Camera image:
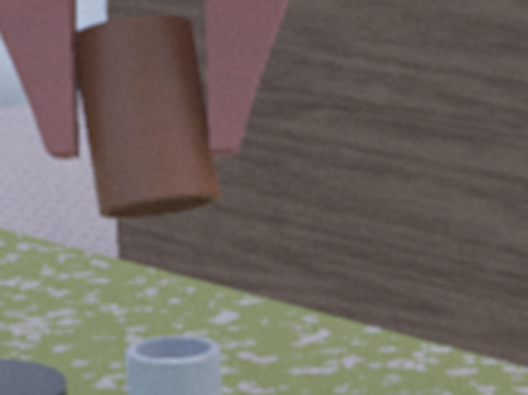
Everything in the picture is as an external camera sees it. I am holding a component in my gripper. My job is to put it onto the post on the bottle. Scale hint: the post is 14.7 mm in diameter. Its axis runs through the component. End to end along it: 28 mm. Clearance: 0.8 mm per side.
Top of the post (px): (173, 348)
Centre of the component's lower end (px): (160, 207)
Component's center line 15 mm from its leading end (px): (145, 113)
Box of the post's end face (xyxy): [125, 335, 220, 361]
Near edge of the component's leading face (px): (157, 199)
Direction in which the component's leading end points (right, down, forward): [0.17, 0.98, -0.08]
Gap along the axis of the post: 22.9 mm
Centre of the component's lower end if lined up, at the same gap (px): (167, 207)
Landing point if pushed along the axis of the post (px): (166, 349)
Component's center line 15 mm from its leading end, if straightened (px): (156, 112)
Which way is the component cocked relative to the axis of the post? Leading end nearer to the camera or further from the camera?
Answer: Nearer
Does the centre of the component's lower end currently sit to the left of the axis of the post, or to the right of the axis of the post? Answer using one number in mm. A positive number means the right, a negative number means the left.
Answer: -1.1
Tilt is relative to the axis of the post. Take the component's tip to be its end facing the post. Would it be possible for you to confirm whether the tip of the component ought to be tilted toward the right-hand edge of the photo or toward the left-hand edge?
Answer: It ought to be tilted toward the left-hand edge.
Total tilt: 22 degrees
